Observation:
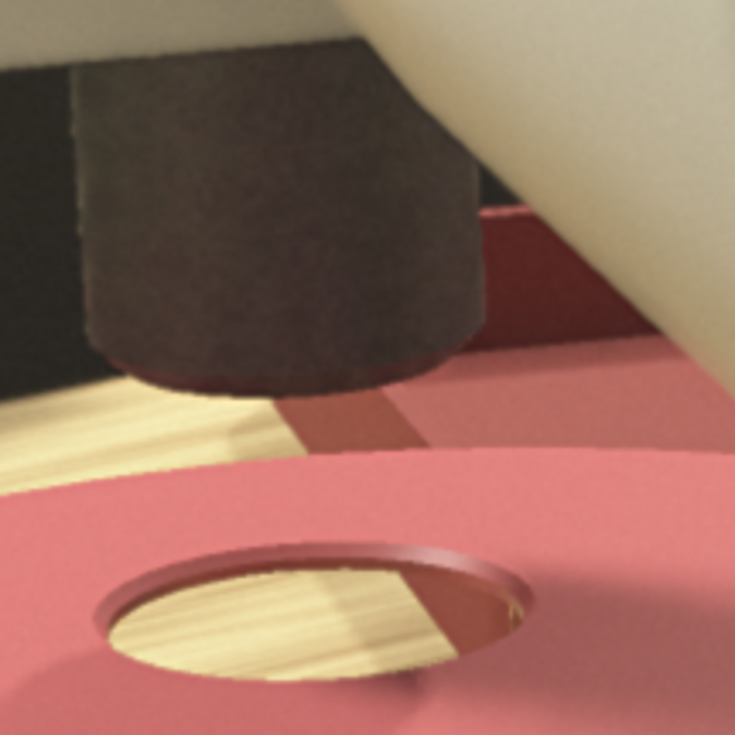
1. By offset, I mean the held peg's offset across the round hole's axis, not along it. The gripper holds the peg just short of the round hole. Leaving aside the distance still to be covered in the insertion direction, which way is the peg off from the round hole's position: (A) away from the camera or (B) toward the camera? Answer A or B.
A
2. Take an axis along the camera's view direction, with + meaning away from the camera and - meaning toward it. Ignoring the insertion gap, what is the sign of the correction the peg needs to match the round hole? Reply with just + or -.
-
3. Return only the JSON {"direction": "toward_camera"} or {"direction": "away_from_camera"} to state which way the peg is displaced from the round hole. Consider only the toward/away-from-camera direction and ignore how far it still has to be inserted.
{"direction": "away_from_camera"}
